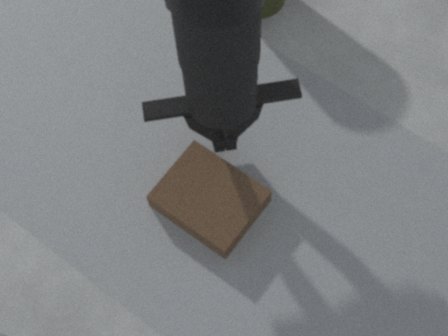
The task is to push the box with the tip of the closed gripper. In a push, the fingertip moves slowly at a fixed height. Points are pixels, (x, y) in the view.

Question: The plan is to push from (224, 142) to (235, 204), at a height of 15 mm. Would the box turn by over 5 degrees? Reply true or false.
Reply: true
